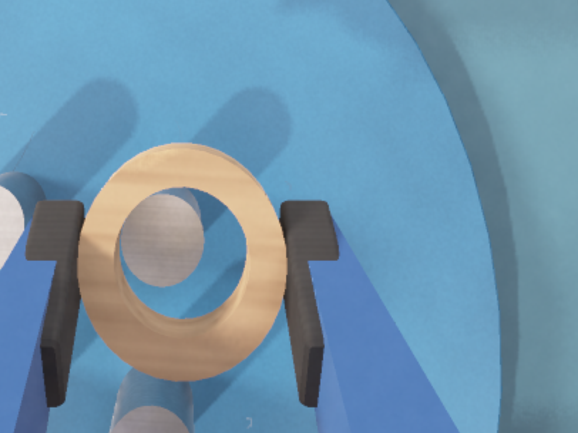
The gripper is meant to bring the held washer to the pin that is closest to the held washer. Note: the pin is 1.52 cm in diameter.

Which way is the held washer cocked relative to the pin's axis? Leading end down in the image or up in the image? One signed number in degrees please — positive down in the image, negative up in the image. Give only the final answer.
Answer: -3.9
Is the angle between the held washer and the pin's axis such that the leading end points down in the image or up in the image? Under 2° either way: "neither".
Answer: Up
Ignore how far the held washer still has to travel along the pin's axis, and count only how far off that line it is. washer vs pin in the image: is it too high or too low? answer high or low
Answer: high
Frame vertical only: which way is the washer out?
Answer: Toward the top
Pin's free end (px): (162, 239)
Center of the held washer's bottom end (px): (182, 246)
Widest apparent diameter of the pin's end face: 93 px
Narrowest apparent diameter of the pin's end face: 82 px
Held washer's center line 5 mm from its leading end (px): (181, 257)
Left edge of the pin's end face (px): (121, 239)
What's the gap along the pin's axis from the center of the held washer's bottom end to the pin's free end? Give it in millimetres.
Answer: Unclear from nearly end-on: roughly 22 to 37 mm. A look from the side would help.
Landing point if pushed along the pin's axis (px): (182, 213)
